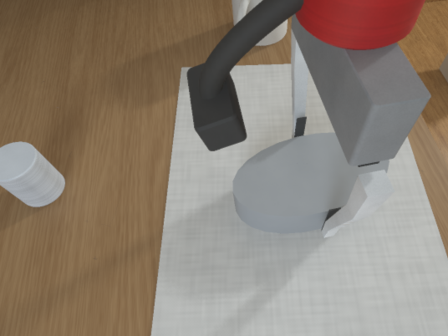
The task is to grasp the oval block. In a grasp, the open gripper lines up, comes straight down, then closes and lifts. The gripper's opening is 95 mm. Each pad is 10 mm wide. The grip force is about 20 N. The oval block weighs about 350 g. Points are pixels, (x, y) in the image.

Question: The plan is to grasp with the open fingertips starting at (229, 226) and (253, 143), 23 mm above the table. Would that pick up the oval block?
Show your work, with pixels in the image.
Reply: Way in: clear.
The fingers overlap it by 16 mm from their tips.
They meet a corner or a slope.
That's too steep for friction to hold.
Answer: No.
